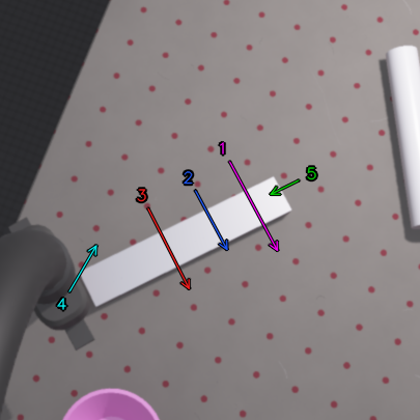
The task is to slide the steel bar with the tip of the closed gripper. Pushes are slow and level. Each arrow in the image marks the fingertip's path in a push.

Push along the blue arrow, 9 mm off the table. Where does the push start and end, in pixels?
From (195, 190) to (226, 249)

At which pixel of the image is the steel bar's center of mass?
(185, 242)

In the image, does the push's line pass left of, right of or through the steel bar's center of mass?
Right of it

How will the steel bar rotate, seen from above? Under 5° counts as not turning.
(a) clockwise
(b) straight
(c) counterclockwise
a
